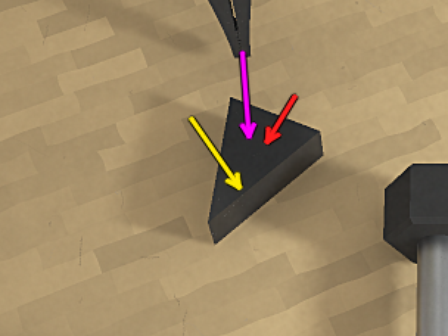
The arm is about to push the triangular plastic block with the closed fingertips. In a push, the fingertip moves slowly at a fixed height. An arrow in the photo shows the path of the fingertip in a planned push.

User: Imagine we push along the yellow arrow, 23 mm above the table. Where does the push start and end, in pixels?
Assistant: From [191, 118] to [239, 187]

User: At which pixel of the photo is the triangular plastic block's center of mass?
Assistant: [256, 161]

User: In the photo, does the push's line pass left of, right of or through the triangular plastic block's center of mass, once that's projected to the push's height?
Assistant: Left of it

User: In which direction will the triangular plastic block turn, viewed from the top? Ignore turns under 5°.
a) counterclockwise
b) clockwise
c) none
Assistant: a
